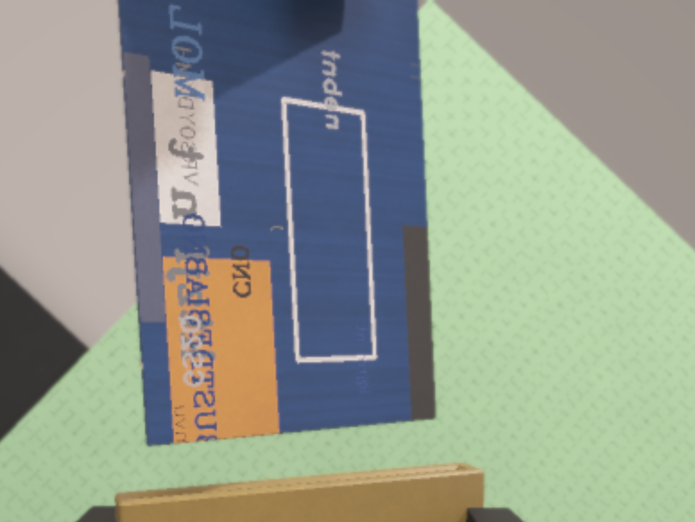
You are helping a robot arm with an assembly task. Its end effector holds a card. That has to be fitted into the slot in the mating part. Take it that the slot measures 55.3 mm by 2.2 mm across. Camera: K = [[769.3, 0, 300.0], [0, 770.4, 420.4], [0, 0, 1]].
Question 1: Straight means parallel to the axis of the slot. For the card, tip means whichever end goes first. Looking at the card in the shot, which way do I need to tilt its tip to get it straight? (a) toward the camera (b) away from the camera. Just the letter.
b

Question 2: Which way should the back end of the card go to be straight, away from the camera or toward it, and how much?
Toward the camera, 5 degrees.

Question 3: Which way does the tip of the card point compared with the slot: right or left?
Right

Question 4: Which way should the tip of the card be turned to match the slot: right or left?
Left

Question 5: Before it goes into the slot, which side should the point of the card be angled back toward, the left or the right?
It should be angled back toward the left.
